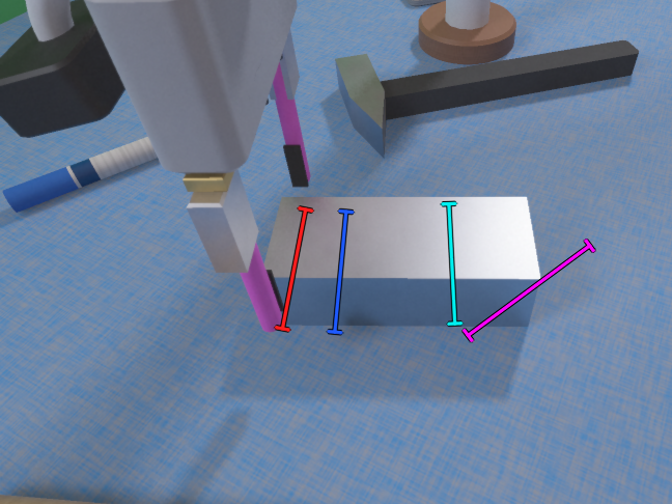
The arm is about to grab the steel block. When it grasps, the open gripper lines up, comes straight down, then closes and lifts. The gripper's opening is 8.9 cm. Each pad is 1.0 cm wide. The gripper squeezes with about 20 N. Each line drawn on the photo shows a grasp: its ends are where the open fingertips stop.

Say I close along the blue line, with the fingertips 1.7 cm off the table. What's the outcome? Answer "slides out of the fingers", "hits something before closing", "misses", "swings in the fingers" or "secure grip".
swings in the fingers
